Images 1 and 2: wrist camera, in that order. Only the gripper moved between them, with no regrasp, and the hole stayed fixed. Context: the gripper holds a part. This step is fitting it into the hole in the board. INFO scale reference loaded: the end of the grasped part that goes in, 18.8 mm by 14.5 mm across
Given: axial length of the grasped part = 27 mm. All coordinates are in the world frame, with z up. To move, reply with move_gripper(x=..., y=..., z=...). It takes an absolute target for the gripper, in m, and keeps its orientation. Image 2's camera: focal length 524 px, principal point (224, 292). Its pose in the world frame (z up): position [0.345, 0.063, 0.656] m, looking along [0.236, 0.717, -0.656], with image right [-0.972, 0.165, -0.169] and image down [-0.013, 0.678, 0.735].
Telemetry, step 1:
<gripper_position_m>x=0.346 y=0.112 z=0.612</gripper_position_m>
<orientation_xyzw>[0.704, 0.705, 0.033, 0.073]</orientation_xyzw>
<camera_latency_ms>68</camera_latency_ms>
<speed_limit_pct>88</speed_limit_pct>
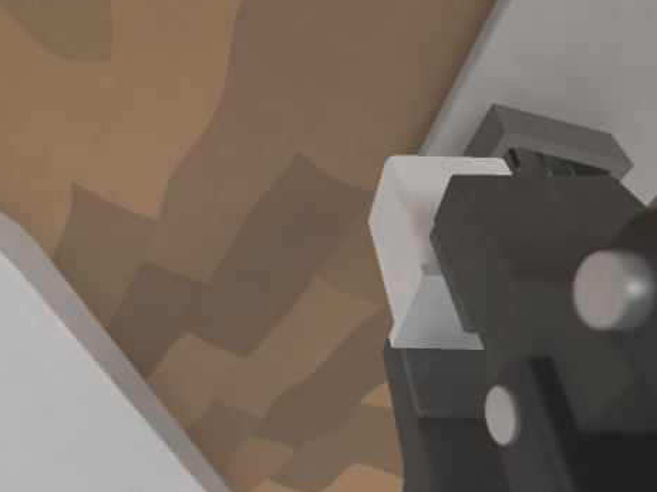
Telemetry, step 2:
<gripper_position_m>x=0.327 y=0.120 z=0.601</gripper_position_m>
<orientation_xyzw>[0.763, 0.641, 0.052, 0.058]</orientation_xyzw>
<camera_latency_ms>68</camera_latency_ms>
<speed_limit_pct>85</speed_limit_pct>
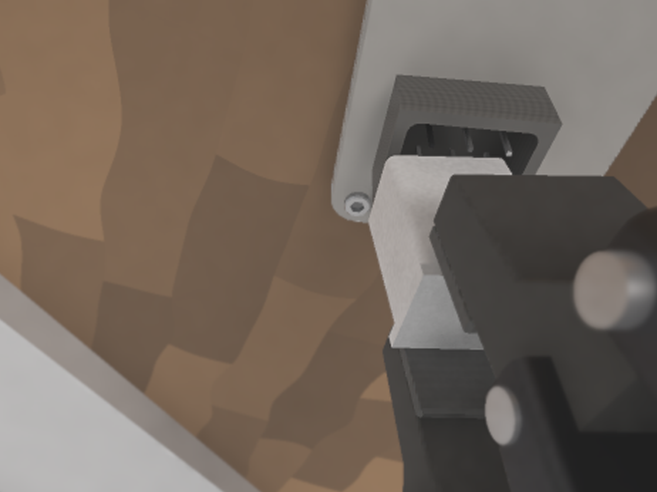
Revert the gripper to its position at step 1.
move_gripper(x=0.346, y=0.112, z=0.612)
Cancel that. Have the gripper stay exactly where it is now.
move_gripper(x=0.327, y=0.120, z=0.601)
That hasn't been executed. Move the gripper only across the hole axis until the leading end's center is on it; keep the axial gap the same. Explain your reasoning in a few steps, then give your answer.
Now at x=0.327 y=0.120 z=0.601
Move by x=-0.004 y=-0.003 z=0.000
x: 0.327 - 0.004 = 0.323
y: 0.120 - 0.003 = 0.117
z: 0.601 + 0.000 = 0.601
So: move_gripper(x=0.323, y=0.117, z=0.601)
